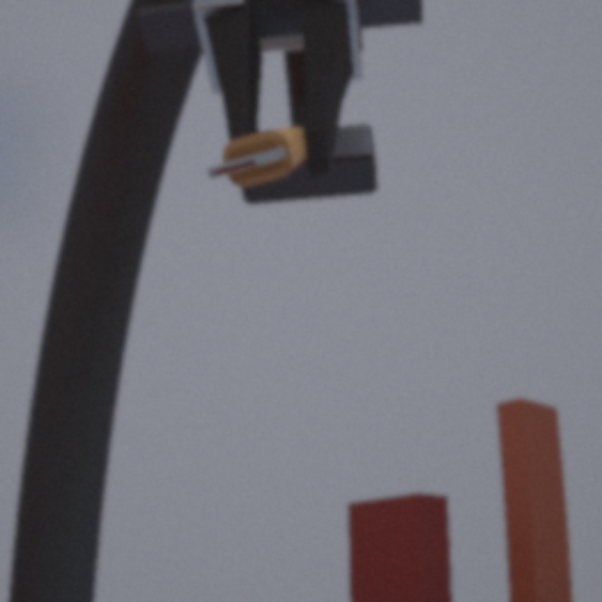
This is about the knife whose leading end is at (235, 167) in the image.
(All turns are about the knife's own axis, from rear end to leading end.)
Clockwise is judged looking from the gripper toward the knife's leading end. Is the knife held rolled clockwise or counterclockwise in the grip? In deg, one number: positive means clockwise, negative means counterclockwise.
+10
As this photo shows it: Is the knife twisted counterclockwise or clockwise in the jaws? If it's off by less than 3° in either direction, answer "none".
Counterclockwise
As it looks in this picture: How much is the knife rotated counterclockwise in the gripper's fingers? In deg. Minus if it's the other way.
+10
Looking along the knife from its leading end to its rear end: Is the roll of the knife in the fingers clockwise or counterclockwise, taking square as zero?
Counterclockwise
